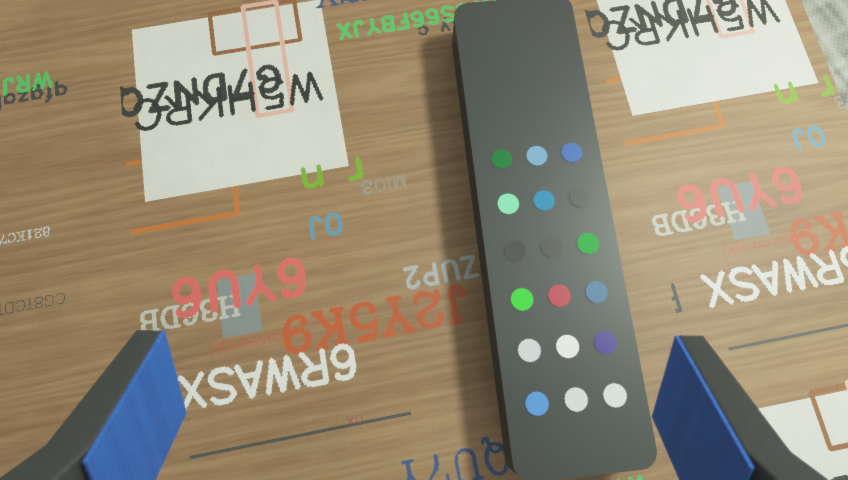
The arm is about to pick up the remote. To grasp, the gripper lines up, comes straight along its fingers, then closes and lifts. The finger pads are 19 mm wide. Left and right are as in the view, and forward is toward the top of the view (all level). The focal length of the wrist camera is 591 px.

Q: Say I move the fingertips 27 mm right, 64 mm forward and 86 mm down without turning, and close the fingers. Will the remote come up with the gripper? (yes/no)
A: yes
